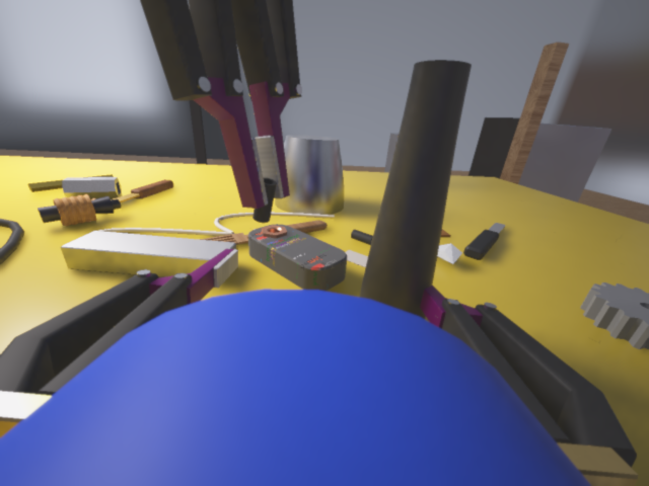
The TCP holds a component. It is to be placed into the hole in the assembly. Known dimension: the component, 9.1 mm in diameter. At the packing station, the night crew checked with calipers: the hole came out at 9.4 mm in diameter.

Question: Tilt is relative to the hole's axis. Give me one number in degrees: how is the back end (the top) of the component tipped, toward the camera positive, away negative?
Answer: +10°

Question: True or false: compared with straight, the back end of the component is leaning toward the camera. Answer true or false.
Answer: true

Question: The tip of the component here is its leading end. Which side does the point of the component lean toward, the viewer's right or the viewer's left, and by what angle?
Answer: The viewer's left, 10°

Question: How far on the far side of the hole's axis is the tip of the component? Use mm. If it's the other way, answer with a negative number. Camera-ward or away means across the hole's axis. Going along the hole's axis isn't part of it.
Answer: -58.5

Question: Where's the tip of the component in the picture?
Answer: [261, 218]

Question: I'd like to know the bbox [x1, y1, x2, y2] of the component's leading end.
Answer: [252, 214, 270, 223]

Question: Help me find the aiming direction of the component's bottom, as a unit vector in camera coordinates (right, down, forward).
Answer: [-0.26, 0.81, 0.53]

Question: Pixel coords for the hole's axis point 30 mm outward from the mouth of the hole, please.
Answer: [273, 191]

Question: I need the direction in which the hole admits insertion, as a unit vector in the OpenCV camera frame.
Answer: [-0.07, 0.91, 0.42]

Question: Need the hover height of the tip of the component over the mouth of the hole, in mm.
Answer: 30.6

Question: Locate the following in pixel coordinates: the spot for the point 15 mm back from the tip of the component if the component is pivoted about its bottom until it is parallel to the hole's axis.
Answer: [260, 190]

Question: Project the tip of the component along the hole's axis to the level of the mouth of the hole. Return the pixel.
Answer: [262, 268]

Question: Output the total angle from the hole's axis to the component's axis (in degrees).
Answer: 14
